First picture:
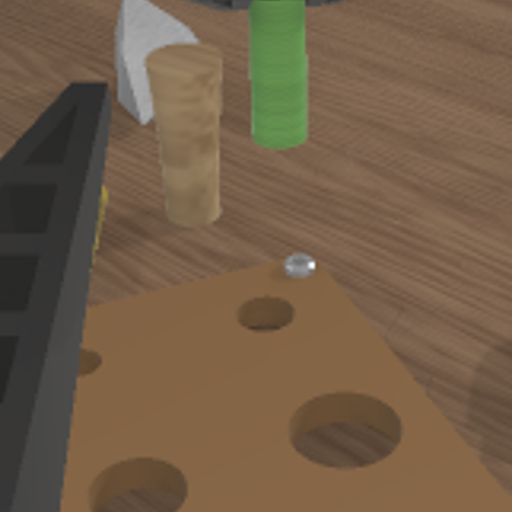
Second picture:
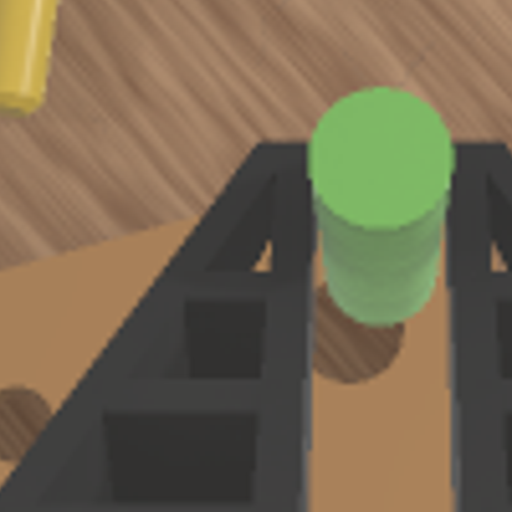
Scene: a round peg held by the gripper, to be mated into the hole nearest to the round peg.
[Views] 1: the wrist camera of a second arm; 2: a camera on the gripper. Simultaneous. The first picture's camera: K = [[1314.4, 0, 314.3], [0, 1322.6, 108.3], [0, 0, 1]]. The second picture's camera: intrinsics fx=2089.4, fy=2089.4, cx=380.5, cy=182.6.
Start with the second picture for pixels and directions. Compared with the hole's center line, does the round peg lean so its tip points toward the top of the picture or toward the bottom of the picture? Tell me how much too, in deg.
0°
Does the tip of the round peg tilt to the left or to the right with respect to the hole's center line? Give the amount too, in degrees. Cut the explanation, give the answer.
1° left
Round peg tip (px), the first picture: [279, 136]
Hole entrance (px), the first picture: [265, 313]
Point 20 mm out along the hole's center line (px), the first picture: [262, 234]
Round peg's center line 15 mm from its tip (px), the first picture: [278, 67]
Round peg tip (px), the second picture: [380, 270]
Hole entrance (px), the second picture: [349, 329]
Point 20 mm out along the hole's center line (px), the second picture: [345, 303]
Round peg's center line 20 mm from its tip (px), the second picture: [380, 230]
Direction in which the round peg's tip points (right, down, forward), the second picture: [0.00, 0.22, 0.98]
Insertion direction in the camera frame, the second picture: [0.01, 0.21, 0.98]
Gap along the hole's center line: 42.8 mm
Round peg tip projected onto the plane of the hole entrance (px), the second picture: [384, 331]
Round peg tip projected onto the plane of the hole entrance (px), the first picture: [284, 312]
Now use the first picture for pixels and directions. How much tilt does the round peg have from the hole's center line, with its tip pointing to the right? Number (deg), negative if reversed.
0
